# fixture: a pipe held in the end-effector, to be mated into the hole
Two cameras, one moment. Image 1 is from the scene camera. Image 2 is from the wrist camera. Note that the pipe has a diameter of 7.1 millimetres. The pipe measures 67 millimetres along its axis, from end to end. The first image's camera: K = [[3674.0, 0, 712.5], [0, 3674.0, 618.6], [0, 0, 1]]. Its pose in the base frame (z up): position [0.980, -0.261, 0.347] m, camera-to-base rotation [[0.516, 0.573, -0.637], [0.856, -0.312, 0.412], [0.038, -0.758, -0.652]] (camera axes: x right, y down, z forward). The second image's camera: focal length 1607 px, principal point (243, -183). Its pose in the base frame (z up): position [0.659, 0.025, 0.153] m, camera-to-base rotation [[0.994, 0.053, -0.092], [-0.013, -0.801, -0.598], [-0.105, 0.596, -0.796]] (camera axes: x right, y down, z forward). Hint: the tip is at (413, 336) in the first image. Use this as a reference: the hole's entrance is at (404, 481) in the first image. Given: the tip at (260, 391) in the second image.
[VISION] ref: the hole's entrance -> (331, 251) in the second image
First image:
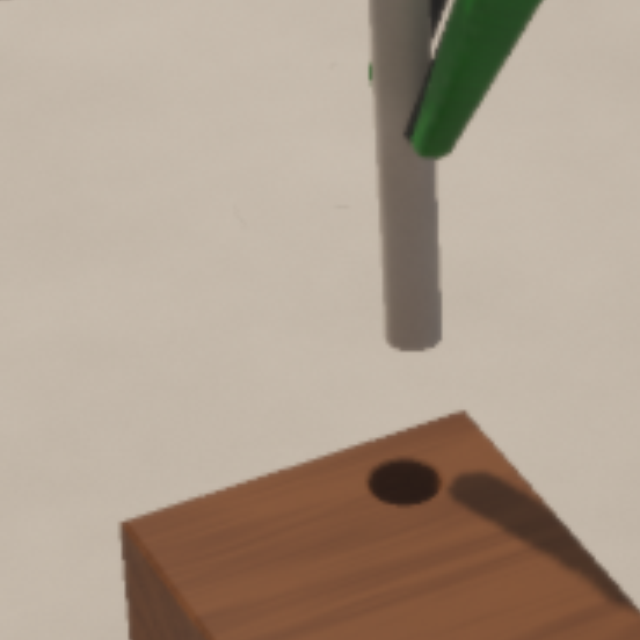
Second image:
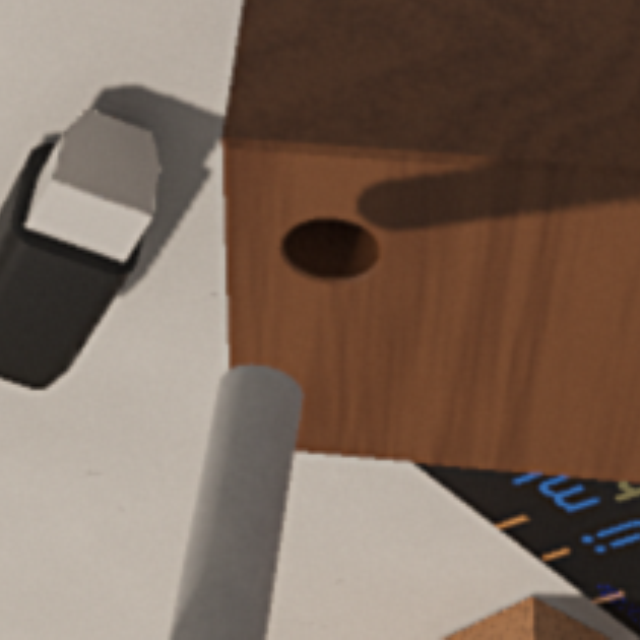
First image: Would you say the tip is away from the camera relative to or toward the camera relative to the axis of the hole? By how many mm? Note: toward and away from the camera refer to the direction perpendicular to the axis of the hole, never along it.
Away, 6.2 mm
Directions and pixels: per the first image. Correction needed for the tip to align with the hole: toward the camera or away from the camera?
Toward
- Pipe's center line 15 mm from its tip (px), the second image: (230, 562)
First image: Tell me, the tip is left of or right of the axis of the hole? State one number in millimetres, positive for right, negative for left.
1.5
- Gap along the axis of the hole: 18.1 mm
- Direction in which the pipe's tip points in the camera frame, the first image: [-0.01, 0.79, 0.61]
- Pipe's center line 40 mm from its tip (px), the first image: (401, 51)
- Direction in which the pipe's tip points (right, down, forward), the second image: [0.16, -0.59, 0.79]
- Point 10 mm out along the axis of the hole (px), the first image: (403, 418)
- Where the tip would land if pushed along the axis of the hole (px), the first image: (416, 450)
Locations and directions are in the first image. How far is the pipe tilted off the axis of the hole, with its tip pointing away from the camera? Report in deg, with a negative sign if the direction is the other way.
-3
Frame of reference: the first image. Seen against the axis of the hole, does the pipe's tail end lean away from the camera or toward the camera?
Away
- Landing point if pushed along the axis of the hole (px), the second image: (279, 219)
